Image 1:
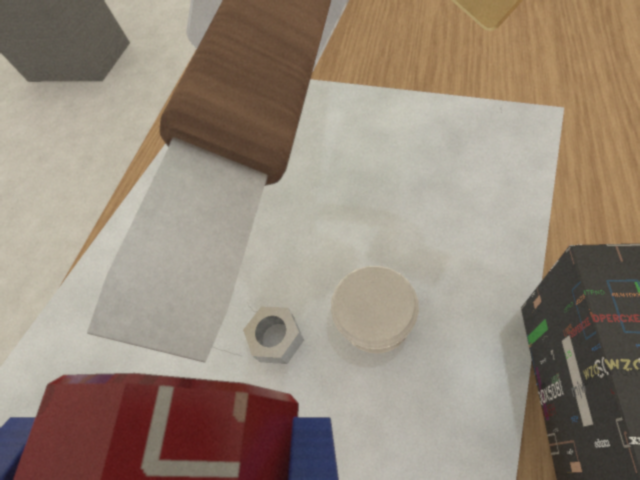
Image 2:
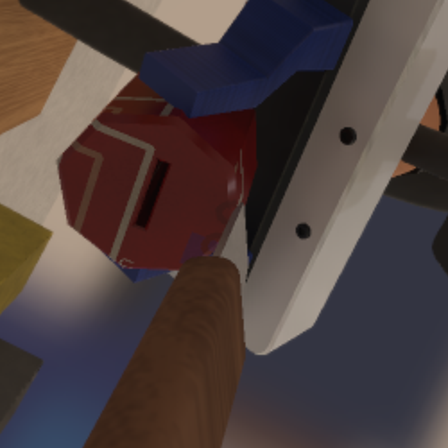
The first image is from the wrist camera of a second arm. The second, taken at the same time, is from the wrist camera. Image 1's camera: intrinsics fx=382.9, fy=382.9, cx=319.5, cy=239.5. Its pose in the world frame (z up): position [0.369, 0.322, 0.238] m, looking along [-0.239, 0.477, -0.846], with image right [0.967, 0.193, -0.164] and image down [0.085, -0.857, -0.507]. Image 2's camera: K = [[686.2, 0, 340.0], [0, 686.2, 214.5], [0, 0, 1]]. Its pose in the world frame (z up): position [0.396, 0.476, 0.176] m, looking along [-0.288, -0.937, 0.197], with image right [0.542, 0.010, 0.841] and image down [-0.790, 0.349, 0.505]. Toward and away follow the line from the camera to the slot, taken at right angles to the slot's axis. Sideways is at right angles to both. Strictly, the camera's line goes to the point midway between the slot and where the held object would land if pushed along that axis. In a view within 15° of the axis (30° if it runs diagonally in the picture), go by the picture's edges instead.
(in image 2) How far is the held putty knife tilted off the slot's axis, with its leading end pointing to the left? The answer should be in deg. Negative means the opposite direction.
-3

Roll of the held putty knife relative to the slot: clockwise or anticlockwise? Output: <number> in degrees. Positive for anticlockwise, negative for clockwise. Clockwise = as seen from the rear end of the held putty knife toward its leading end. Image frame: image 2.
26

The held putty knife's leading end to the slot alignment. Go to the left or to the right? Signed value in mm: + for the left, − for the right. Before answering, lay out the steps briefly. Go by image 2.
Leading end at (244, 234), slot at (151, 195)
Gap along the axis ≈ 2.8 mm
Pushed straight in, it lands at (246, 228)
Its miss has a component of 100.4 px to the right
Scale that way ≈ 4.44 px/mm
Offset = 100.4 / 4.44 = 22.6 mm
Answer: 22.6

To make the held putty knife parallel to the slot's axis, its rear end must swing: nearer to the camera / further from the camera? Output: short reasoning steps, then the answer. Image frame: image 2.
Leading end at (244, 234)
50 mm back along its center line: (196, 358)
If it were straight, that would be at (201, 389)
The difference has a component of 26.2 px nearer to the camera
At about 4.67 px/mm, that's 26.2 / 4.67 = 5.6 mm
Its rear end leans asin(5.6 / 50) = 6° that way, so its leading end points further from the camera
Answer: Further
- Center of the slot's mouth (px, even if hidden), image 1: (190, 389)
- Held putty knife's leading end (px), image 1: (148, 348)
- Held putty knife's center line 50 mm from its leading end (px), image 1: (243, 101)
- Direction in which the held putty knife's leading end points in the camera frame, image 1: [-0.16, 0.85, -0.50]
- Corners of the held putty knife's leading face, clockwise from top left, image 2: (240, 202), (243, 202), (248, 265), (245, 265)
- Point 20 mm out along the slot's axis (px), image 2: (125, 241)
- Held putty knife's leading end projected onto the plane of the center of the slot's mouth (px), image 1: (143, 369)

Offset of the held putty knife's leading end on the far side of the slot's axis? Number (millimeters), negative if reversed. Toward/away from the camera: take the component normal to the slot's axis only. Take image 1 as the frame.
-21.4

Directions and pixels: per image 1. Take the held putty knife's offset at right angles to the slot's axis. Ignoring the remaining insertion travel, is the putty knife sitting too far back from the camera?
No.
